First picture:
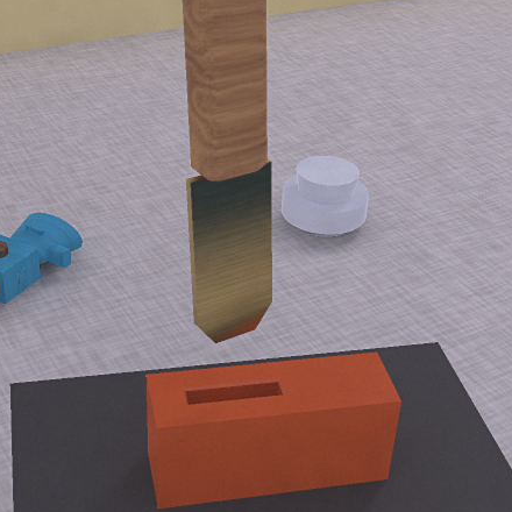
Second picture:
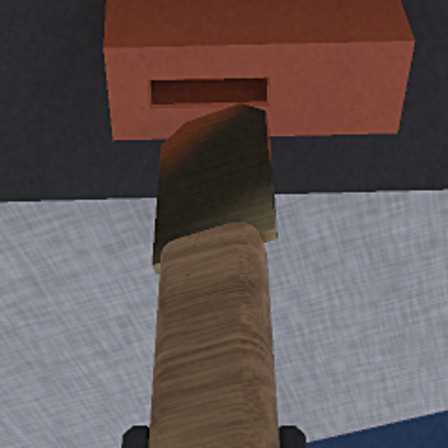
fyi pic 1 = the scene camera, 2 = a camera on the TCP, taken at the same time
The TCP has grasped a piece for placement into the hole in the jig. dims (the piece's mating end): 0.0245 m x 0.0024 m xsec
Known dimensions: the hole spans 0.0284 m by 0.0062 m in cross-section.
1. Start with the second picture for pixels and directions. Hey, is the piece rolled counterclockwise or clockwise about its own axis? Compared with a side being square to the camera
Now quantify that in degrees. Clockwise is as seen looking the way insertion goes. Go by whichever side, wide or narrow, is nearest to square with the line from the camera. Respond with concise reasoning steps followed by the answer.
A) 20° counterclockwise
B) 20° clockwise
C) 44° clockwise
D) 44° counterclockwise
Across its tip, its midline runs from (186, 124) to (241, 105)
Square to the camera, that would run from (184, 114) to (243, 114)
So it's rolled about 20° counterclockwise
Final answer: A
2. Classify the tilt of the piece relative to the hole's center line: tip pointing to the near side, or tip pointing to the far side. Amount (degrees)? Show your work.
Tip at (214, 114)
50 mm back along its center line: (214, 246)
If it were straight, that would be at (226, 261)
The difference has a component of 15.3 px to the near side
At about 4.1 px/mm, that's 15.3 / 4.1 = 3.7 mm
Its tail end leans asin(3.7 / 50) = 4° that way, so its tip points to the far side
Final answer: 4° to the far side
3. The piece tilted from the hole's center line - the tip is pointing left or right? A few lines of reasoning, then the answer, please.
Tip at (214, 114)
50 mm back along its center line: (214, 246)
If it were straight, that would be at (226, 261)
The difference has a component of 10.8 px left
At about 5.21 px/mm, that's 10.8 / 5.21 = 2.1 mm
Its tail end leans asin(2.1 / 50) = 2° that way, so its tip points right
Final answer: Right
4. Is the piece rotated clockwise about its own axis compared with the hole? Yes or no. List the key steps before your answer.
Across its tip, its midline runs from (186, 124) to (241, 105)
Matched to the hole, that would run from (184, 114) to (243, 114)
So it's rolled about 20° counterclockwise
Final answer: No
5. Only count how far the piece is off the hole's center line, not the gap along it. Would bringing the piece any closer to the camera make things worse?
Yes
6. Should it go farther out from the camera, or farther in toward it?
Farther out from the camera, 4.6 mm.
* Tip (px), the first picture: (234, 335)
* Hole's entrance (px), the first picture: (234, 391)
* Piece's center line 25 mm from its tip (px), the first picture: (232, 260)
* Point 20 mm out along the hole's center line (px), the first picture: (236, 337)
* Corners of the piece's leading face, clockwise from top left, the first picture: (213, 341), (252, 327), (255, 329), (215, 343)
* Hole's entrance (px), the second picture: (209, 92)
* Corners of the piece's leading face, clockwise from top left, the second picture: (185, 121), (241, 103), (242, 107), (187, 126)
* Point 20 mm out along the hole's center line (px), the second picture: (213, 140)
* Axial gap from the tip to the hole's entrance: 17.1 mm
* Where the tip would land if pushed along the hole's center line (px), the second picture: (210, 74)
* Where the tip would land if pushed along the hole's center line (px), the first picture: (232, 381)
